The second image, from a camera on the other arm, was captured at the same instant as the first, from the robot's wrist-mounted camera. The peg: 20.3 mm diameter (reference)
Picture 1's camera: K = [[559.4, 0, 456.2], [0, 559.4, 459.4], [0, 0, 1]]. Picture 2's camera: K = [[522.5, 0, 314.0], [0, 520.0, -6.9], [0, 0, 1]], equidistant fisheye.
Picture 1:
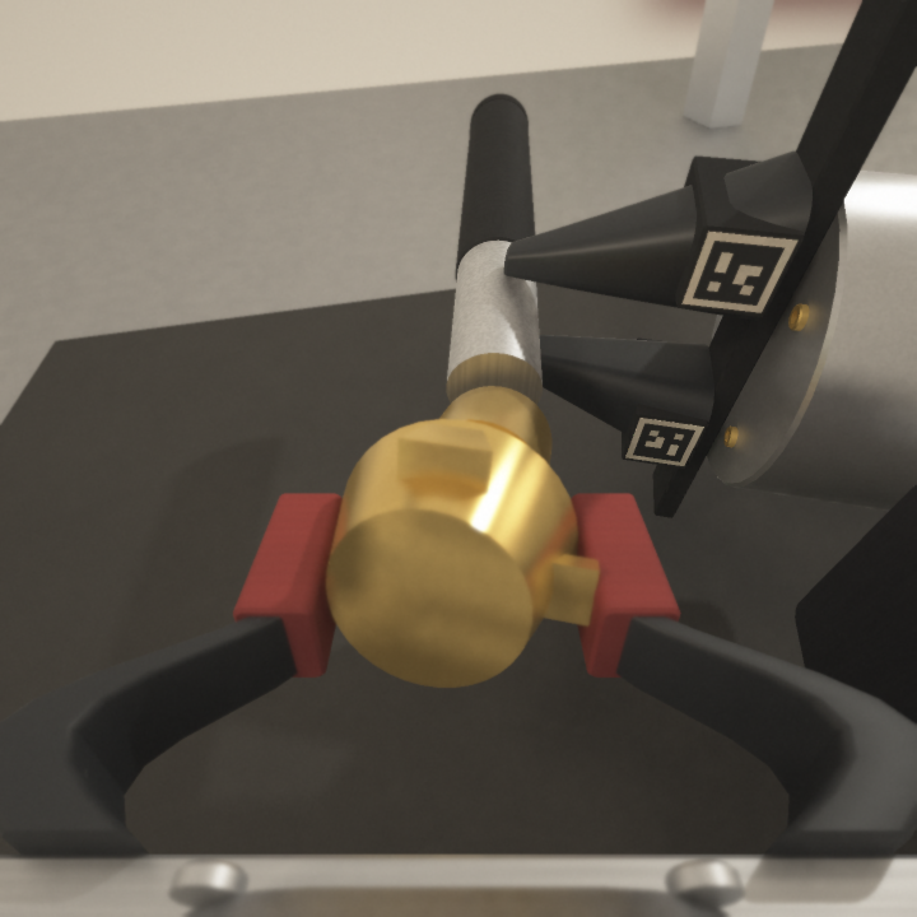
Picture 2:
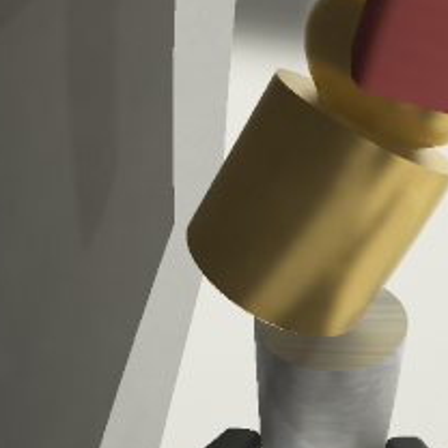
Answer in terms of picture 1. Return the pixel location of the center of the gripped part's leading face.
(493, 441)
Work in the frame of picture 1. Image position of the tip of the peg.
(494, 390)
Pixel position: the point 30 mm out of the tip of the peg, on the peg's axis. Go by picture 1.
(491, 507)
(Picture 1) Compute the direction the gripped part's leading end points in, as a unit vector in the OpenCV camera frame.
[0.20, -0.37, 0.91]
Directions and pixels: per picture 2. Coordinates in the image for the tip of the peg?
(331, 317)
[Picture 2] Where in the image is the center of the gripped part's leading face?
(274, 271)
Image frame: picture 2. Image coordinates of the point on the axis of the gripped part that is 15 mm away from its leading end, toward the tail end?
(334, 176)
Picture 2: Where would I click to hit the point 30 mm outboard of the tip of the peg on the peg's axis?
(341, 111)
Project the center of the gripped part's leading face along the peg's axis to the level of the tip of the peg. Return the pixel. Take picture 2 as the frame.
(275, 316)
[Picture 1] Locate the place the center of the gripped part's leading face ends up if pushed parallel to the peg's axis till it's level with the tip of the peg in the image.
(494, 415)
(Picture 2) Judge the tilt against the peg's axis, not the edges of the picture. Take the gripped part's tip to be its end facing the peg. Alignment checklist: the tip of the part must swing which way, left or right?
right
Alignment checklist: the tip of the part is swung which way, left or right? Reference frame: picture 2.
left
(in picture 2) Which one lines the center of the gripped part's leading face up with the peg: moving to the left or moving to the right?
right
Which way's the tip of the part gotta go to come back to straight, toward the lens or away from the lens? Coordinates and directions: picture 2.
Away
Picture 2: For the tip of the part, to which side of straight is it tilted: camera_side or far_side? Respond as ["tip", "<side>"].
["tip", "camera_side"]
